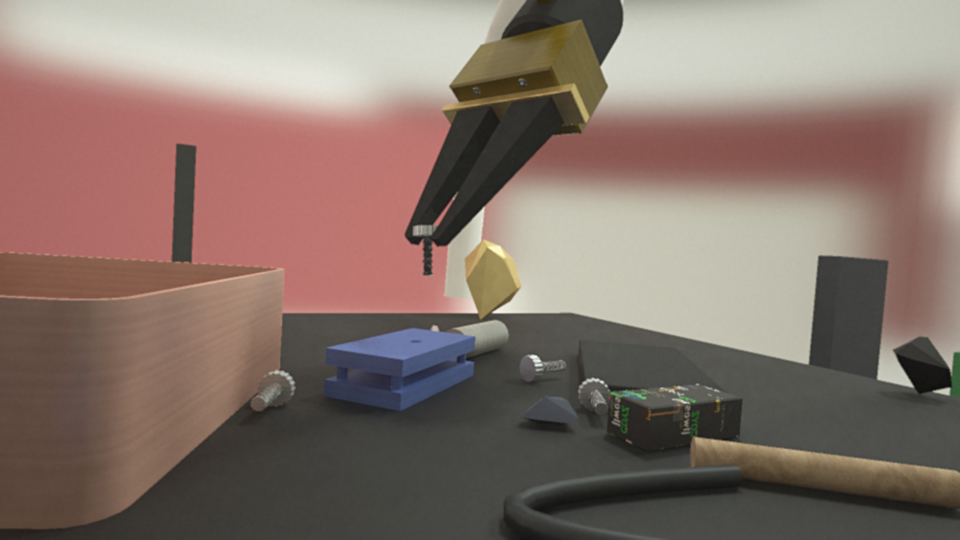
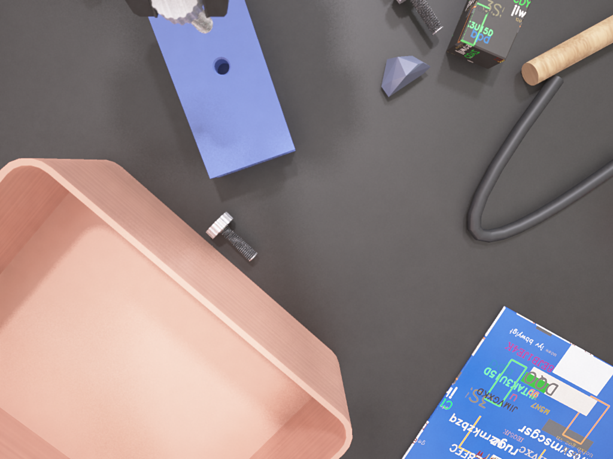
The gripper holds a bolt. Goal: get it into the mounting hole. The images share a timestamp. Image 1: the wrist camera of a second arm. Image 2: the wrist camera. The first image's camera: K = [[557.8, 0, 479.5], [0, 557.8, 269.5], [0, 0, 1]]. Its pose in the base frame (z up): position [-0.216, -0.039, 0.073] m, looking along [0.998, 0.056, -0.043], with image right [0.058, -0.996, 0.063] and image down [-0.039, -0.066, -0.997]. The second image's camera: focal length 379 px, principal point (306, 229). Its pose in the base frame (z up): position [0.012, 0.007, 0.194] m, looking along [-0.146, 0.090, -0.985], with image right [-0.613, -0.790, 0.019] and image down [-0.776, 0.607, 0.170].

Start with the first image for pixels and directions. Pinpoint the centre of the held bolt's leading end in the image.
(427, 276)
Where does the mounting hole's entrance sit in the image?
(414, 341)
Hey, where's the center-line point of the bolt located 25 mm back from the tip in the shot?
(427, 227)
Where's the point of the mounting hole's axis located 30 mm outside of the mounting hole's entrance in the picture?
(417, 282)
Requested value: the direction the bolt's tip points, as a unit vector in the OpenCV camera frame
[0.00, 1.00, -0.01]
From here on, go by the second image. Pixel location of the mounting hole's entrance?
(221, 66)
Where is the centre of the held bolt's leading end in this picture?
(204, 24)
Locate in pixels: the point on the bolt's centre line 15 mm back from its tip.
(188, 6)
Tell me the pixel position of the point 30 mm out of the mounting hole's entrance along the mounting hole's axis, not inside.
(204, 44)
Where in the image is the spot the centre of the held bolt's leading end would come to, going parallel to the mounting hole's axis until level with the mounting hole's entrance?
(224, 53)
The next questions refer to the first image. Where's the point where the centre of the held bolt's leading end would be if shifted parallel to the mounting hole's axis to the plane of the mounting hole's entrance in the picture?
(423, 340)
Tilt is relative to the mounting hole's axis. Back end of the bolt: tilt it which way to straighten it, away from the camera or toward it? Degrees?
Toward the camera, 3°
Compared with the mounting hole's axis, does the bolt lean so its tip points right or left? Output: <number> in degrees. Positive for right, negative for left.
4
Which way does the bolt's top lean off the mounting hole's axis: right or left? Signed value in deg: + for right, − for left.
-4
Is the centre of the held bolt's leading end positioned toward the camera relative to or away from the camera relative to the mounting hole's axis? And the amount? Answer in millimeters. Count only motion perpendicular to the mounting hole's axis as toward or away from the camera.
away, 2.8 mm
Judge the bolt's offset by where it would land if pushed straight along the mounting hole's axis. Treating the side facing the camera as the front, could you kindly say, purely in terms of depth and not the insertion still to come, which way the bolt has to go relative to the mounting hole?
Toward the front
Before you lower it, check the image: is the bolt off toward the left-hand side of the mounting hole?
No
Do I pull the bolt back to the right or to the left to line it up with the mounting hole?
left
